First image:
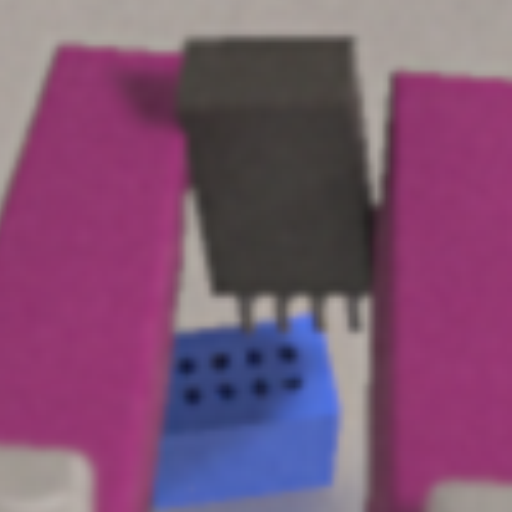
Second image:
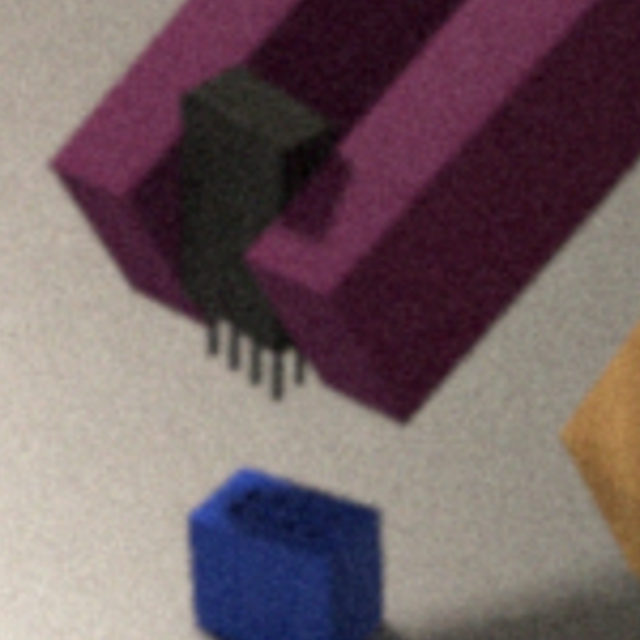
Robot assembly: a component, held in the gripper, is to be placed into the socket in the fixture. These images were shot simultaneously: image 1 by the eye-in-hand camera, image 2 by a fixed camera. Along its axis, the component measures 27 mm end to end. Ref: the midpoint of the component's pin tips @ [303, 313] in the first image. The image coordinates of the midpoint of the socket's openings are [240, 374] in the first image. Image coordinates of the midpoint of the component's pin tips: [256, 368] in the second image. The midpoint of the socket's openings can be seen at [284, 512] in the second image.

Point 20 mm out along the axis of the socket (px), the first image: [249, 227]
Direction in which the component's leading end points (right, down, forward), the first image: [0.08, 0.64, 0.76]
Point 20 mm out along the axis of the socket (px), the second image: [274, 307]
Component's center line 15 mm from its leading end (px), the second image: [257, 225]
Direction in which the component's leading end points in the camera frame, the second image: [-0.07, 0.75, 0.66]
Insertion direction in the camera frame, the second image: [-0.01, 0.84, 0.54]
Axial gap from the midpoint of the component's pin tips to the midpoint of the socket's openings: 12 mm
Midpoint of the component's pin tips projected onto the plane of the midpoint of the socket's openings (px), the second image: [262, 486]
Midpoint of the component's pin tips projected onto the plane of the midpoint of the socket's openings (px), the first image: [295, 396]
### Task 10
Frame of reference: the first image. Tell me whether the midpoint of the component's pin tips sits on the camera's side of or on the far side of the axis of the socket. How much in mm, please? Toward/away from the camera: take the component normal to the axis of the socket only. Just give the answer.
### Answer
2 mm to the camera's side
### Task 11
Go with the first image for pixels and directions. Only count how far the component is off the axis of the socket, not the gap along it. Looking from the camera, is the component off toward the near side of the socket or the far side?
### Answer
Near side
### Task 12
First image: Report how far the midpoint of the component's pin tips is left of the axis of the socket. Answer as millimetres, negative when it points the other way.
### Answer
-4
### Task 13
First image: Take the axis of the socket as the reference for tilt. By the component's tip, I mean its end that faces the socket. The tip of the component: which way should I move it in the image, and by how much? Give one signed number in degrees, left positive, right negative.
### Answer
8°
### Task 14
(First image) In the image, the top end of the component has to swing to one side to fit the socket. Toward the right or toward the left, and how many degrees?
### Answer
Toward the right, 8°
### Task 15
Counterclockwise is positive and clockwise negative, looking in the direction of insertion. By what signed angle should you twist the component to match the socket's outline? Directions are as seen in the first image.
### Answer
+14°
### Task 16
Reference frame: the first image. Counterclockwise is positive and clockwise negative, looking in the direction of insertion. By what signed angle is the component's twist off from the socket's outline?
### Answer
-14°
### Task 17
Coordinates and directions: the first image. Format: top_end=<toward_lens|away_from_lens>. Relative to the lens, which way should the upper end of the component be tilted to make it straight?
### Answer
top_end=toward_lens
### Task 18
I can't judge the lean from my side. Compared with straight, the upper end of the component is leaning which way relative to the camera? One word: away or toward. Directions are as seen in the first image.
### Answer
away
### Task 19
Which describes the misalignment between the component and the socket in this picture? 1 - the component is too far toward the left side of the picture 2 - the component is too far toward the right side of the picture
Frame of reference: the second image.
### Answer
1
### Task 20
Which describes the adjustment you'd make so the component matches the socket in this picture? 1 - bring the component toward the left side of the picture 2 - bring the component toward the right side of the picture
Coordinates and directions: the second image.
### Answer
2
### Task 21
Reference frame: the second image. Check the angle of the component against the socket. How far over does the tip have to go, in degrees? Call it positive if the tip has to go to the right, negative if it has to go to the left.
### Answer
+3°
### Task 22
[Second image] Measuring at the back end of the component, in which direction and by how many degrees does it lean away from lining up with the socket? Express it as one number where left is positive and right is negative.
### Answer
-3°
